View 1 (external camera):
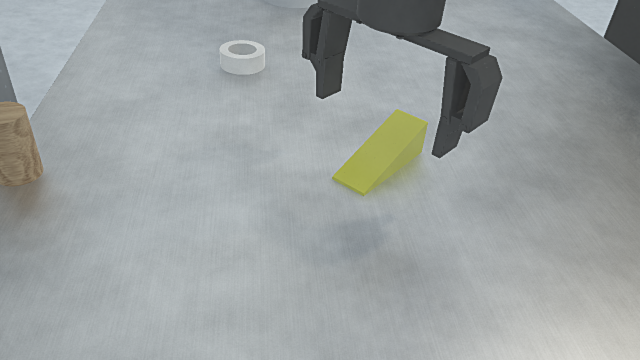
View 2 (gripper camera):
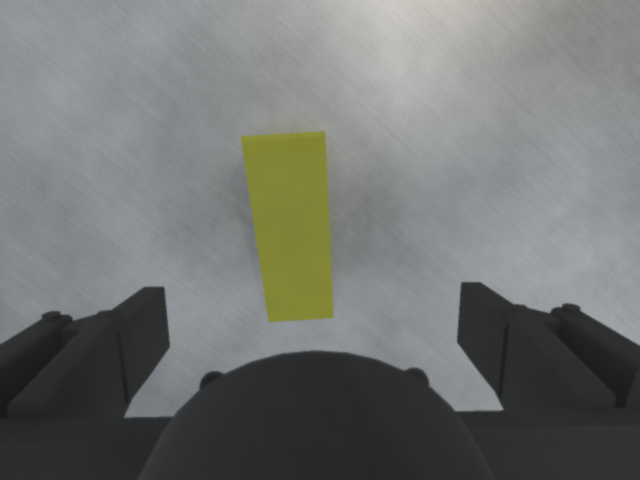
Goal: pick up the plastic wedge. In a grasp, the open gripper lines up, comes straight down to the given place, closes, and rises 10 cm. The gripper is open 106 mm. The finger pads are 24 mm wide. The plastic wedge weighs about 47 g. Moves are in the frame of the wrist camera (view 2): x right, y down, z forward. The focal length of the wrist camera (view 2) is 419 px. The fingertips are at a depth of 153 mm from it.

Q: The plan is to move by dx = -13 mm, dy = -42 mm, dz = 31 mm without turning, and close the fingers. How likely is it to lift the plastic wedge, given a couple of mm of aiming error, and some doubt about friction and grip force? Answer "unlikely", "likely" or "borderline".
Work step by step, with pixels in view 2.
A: Open fingertips: [164, 208] and [406, 206]
Their height above the table: 17 mm
Way in: clear.
The fingers overlap it by 9 mm from their tips.
Width at the pads: 33 mm
Once gripped, the pads press on it head-on.
Weight: about 47 g
Center of mass: [291, 209], 2 mm horizontally from the middle of where it's gripped
The pads can hold that.
Answer: likely
